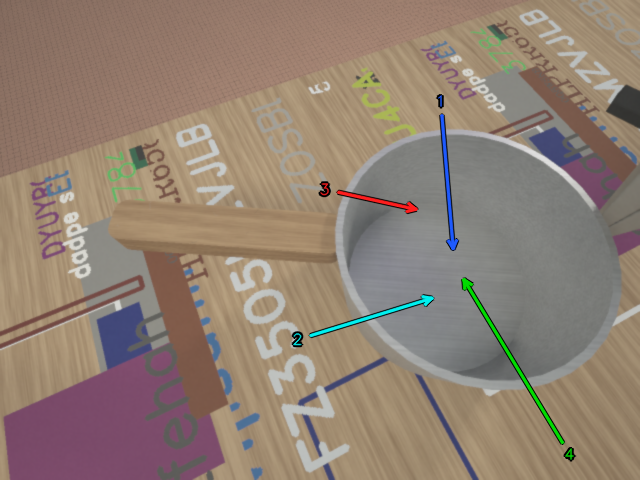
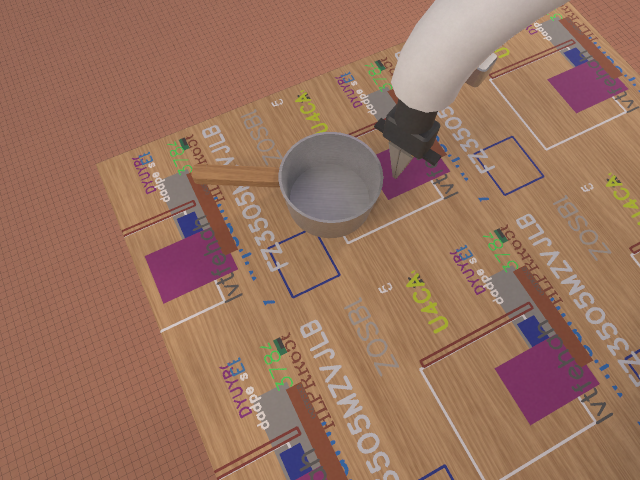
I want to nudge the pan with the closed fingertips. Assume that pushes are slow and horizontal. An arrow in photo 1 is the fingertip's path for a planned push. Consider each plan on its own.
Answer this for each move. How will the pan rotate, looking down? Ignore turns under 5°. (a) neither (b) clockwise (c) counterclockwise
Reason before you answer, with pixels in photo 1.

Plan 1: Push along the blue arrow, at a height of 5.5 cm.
Center of mass: [435, 266]
Path: [441, 115] to [453, 248]
The line of the push goes through the center of mass.
That leaves almost no lever to turn it.
Answer: a

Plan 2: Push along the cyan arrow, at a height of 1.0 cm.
Center of mass: [435, 266]
Path: [310, 335] to [431, 298]
Looking along the push, its line passes 1.4 cm right of the center of mass.
Pushing on the right turns it counterclockwise.
Answer: c
